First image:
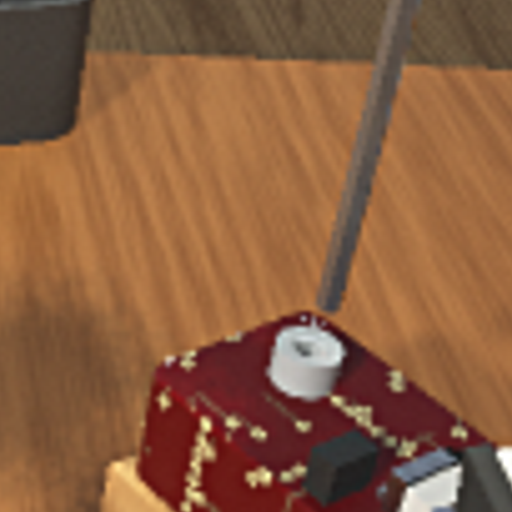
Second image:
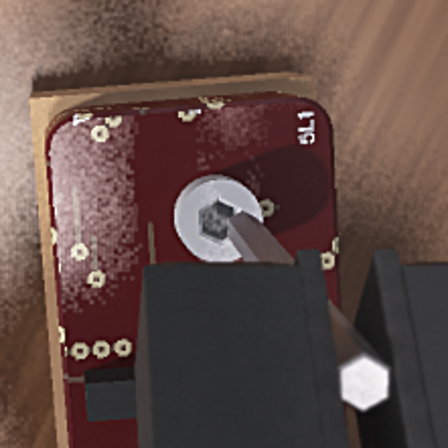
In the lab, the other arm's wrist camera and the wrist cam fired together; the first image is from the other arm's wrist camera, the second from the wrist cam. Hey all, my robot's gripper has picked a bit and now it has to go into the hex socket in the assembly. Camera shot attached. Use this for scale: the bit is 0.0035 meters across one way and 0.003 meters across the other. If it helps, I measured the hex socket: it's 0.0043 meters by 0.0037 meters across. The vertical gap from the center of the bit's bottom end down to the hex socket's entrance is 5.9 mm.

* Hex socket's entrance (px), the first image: [309, 346]
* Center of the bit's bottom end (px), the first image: [327, 307]
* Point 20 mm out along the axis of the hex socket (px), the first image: [342, 218]
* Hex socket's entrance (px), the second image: [220, 221]
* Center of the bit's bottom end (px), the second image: [242, 227]
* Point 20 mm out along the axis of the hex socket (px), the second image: [246, 248]
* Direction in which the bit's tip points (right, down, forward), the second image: [0.02, -0.18, 0.98]
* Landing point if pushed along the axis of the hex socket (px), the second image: [234, 220]
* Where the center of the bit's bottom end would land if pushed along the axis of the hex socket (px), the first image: [318, 343]
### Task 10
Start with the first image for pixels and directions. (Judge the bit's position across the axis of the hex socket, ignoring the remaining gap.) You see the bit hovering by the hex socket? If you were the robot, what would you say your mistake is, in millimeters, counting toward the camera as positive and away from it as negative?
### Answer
-1.2 mm
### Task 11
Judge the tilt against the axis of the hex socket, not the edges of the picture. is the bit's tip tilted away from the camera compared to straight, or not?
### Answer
yes
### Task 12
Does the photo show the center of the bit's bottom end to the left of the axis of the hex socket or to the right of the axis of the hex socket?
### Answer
Right
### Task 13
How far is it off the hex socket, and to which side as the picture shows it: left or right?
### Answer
0.9 mm to the right
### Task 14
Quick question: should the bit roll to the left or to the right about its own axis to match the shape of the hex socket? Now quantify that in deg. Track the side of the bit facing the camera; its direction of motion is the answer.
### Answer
5° right
